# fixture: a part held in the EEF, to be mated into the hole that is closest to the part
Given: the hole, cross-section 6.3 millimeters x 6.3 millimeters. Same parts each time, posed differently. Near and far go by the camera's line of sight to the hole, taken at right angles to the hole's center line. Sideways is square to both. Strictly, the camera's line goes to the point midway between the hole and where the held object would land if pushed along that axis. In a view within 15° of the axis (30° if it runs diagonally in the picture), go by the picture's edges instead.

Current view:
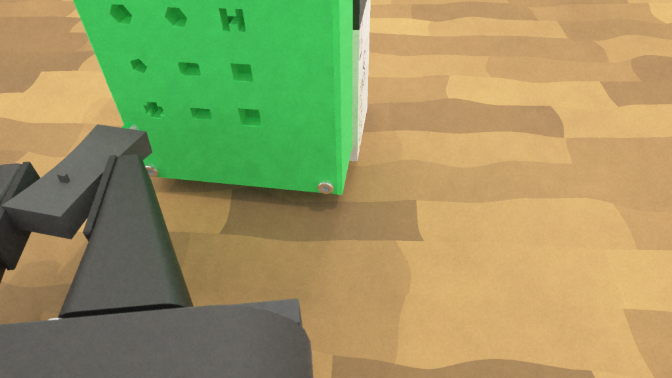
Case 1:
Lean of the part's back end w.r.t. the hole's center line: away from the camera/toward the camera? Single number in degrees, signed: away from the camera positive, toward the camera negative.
-1
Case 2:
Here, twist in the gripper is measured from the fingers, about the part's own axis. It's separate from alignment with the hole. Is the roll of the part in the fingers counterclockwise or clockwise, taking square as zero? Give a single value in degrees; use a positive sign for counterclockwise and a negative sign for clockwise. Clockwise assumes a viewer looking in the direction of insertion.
-2
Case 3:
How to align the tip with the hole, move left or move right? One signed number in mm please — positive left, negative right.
-1
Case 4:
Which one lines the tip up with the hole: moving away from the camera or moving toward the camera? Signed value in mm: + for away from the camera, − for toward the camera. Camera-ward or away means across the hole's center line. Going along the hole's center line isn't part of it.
2
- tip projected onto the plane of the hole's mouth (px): [152, 104]

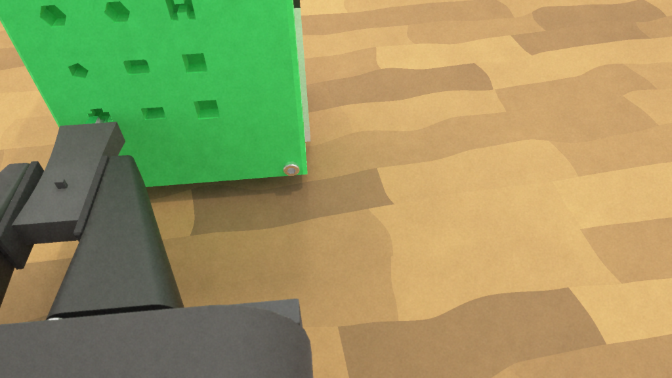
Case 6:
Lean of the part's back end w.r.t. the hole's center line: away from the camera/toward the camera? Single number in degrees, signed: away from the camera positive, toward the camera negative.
0
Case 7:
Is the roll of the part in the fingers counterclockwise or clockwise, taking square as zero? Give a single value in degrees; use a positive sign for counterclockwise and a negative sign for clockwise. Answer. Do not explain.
0
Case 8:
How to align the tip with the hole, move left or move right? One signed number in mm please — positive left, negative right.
0
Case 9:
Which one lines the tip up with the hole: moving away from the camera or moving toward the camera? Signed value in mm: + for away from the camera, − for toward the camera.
0
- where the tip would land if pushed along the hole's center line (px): [99, 117]
